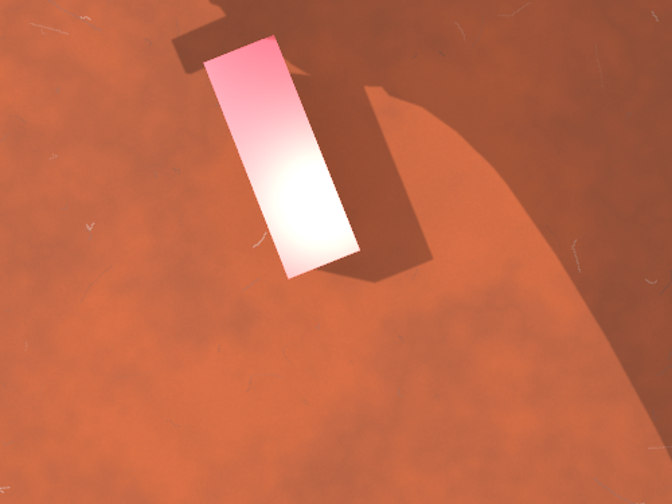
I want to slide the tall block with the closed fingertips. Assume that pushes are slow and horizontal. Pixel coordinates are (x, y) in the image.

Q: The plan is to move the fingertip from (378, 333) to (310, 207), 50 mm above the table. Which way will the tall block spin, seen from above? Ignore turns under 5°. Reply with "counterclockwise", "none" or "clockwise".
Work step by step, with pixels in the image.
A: In the image, it goes mostly up.
The center of mass is at (287, 162).
The push's line passes through the center of mass.
Pushing up, through the center of mass, slides it with almost no turn.
Answer: none
